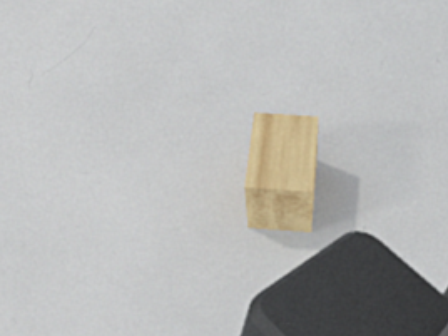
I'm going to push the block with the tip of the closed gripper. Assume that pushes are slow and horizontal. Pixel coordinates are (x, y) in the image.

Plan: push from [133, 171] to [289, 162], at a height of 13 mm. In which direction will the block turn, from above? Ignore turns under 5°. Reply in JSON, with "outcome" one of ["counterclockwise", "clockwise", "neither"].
{"outcome": "clockwise"}
